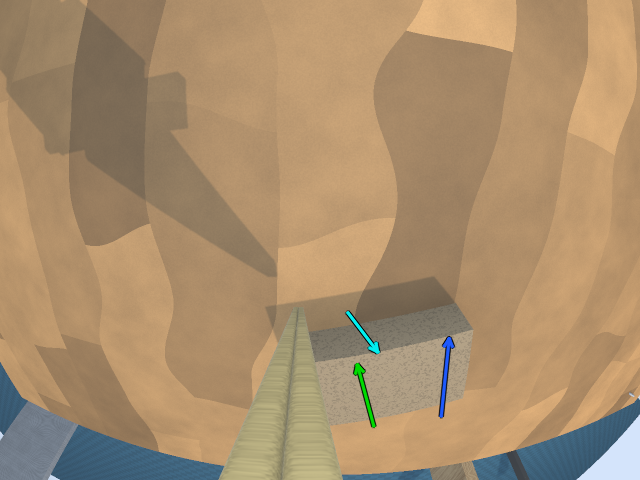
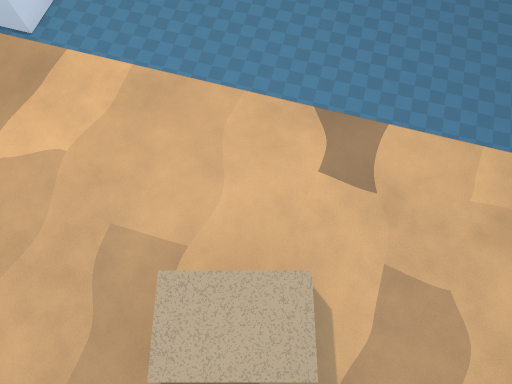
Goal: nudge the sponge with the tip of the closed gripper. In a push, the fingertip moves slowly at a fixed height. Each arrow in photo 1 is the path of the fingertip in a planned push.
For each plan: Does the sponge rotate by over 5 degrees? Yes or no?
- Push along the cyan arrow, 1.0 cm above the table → No
